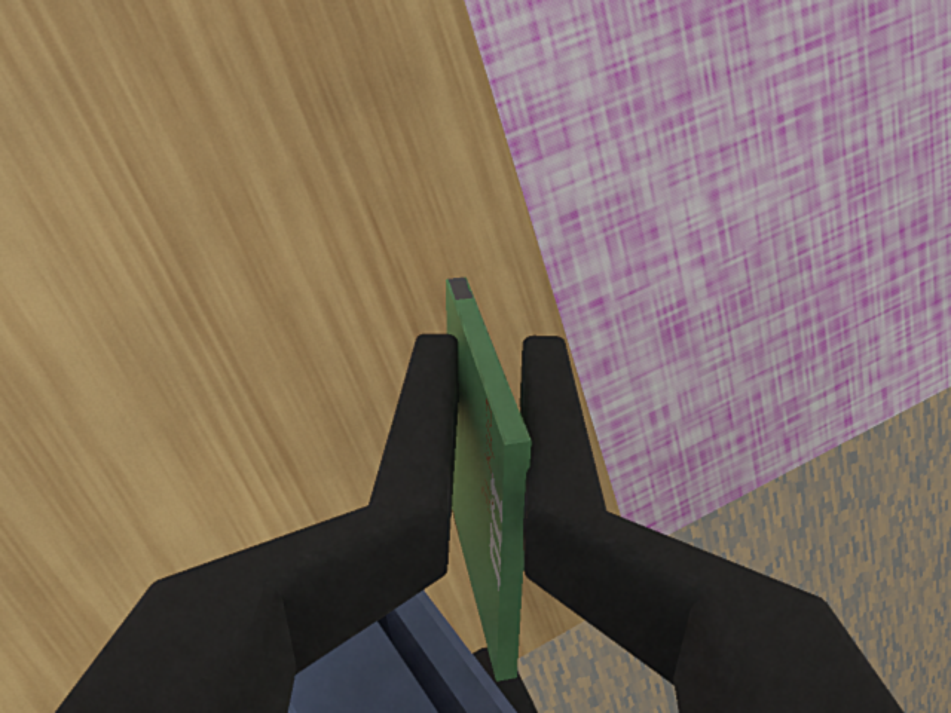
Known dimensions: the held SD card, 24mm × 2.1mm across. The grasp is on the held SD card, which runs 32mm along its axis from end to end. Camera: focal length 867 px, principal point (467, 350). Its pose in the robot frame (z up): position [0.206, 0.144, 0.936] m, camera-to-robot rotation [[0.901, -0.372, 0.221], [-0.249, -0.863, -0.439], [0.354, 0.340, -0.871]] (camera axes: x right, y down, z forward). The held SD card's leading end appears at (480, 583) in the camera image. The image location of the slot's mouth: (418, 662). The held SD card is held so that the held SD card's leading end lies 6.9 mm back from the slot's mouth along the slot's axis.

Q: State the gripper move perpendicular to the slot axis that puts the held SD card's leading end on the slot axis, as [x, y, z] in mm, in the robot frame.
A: [-8.7, 0.5, 1.3]
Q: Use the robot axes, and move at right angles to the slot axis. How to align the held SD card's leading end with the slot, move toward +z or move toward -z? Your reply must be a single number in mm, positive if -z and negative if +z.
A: -1.3
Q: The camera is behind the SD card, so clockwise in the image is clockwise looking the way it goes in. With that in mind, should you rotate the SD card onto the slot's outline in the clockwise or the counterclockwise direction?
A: Rotate it in the counterclockwise direction.
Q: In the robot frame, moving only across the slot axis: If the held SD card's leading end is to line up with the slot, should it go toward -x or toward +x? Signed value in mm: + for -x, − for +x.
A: 8.7
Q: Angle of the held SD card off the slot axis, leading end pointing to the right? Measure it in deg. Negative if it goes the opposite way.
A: -6
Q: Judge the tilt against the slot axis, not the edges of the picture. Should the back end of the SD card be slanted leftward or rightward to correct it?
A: It should be slanted leftward.
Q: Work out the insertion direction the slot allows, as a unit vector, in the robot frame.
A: [-0.09, -0.98, -0.17]
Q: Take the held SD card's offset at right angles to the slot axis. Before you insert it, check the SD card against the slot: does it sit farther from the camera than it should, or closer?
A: Farther
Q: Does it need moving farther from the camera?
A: No.
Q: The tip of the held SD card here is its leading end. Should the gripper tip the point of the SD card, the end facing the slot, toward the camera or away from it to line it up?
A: Toward the camera
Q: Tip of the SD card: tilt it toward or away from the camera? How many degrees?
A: Toward, 4°
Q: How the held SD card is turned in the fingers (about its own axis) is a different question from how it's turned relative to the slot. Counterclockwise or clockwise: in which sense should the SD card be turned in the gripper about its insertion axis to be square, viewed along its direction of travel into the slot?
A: Clockwise
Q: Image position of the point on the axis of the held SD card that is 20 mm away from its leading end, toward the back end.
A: (481, 449)
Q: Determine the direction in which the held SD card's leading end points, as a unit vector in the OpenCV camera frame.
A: [0.00, 0.80, 0.60]
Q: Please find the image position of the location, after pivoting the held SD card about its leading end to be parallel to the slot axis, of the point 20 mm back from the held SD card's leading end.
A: (459, 444)
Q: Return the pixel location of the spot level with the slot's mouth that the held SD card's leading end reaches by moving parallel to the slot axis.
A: (486, 623)
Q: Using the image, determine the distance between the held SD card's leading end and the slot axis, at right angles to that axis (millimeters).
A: 8.8
